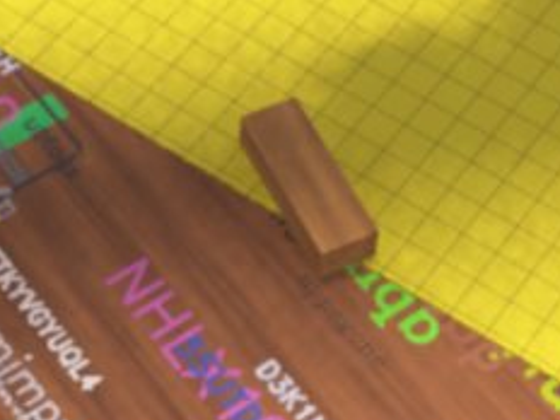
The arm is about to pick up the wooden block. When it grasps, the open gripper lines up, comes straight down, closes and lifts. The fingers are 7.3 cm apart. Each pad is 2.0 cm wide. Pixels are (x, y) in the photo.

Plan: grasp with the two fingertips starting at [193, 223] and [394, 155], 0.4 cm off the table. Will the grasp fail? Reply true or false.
false
